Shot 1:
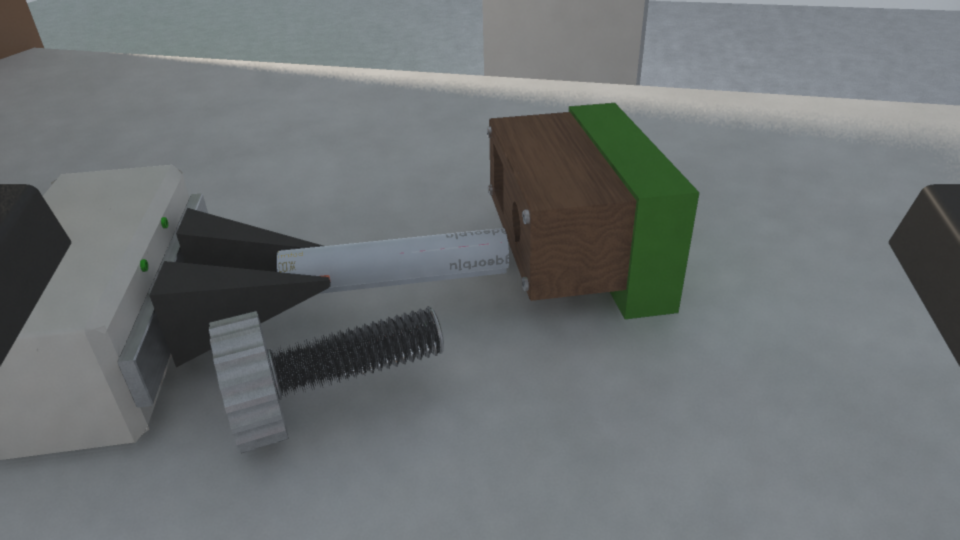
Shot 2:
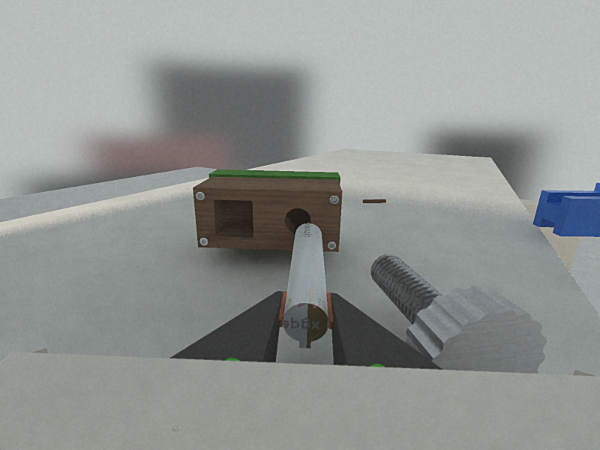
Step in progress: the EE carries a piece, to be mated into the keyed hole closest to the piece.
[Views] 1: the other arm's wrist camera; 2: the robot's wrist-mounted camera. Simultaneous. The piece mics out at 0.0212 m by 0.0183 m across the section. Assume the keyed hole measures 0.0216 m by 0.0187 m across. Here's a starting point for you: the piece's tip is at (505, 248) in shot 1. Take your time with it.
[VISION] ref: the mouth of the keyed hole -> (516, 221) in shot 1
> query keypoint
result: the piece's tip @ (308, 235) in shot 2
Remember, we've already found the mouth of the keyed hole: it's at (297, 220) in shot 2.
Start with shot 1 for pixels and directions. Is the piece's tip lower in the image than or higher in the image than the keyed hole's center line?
lower
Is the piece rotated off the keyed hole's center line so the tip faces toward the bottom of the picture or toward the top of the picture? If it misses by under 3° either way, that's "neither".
neither
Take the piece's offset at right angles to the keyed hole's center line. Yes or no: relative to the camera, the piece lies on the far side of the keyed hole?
No
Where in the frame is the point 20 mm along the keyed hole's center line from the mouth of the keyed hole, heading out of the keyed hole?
(472, 226)
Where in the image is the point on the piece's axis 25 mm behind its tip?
(450, 253)
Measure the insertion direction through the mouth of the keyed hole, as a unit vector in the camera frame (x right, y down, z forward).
[0.99, -0.11, 0.11]
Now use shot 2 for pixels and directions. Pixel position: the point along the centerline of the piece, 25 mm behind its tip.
(307, 249)
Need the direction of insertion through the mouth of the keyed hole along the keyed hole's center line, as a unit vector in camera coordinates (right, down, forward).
[0.04, -0.32, 0.95]
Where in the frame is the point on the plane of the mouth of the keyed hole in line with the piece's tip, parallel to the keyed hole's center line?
(308, 232)
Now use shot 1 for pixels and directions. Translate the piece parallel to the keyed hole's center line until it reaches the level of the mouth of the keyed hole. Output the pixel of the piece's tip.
(519, 246)
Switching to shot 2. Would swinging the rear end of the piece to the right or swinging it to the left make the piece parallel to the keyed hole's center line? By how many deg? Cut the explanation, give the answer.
0°
